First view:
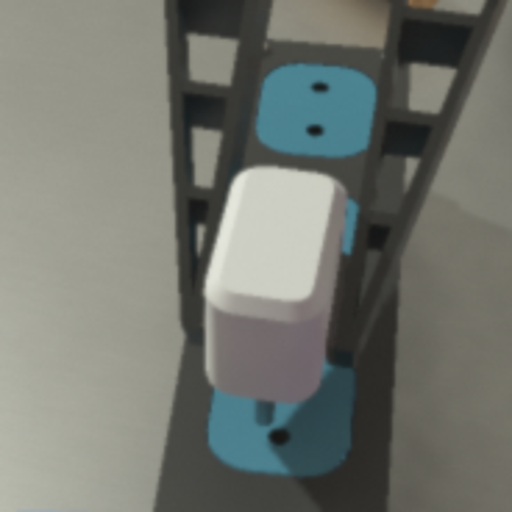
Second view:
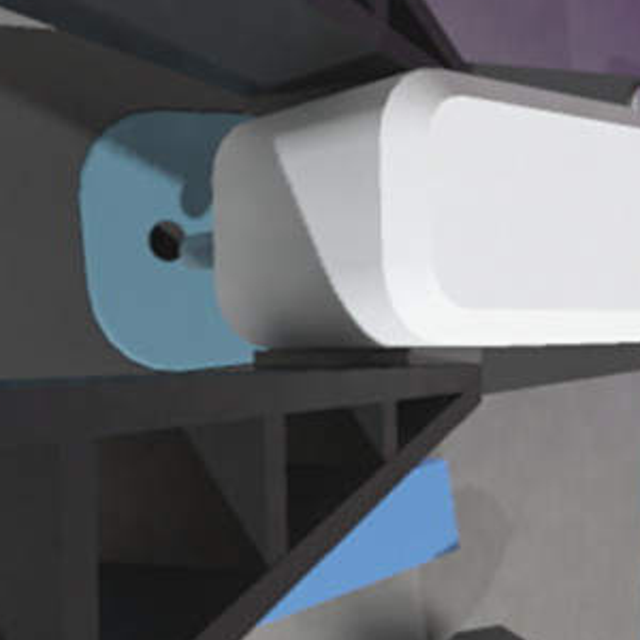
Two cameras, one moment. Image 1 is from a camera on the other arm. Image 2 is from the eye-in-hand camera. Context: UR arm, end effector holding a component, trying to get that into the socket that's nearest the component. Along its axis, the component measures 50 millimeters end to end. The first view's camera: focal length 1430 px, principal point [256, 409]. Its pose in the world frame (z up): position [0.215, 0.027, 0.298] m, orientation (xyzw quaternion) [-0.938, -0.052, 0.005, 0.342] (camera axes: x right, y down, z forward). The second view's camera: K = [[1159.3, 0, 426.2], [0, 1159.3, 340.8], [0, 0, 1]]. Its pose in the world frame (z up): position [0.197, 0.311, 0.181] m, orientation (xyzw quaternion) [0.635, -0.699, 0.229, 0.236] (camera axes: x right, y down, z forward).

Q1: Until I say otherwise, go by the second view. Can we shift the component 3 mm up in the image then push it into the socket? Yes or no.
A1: No. Tilt the component's back end 3.6° toward the camera, pivoting on its leading end. Roll it 4.5° counterclockwise, as seen from its back end. Then make that move, and push it straight in.

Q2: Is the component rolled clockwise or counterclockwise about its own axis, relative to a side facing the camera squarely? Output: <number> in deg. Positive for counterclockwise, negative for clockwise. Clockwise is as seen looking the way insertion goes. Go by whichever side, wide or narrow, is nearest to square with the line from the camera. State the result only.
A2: -8.9

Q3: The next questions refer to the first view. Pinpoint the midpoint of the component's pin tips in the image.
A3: [271, 386]

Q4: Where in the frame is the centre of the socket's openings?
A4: [282, 404]

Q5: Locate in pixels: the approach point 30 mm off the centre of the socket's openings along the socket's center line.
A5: [288, 312]

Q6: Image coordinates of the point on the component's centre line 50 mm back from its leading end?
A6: [278, 232]

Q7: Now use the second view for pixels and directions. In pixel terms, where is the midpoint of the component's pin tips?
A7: [261, 256]

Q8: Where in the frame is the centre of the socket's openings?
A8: [236, 238]

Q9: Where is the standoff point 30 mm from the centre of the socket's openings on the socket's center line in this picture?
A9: [373, 213]

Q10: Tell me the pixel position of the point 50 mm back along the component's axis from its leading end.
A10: [567, 213]

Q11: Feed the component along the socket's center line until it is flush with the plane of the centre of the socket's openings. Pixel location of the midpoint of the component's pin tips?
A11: [238, 259]

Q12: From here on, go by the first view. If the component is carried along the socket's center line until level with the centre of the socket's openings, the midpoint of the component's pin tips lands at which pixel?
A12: [271, 403]

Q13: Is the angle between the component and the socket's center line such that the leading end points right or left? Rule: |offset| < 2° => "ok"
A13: ok

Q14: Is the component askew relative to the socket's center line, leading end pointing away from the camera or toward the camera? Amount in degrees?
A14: Away, 3.6°

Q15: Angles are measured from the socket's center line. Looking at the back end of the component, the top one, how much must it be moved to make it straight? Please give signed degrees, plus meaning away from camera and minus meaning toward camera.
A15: +3.6°
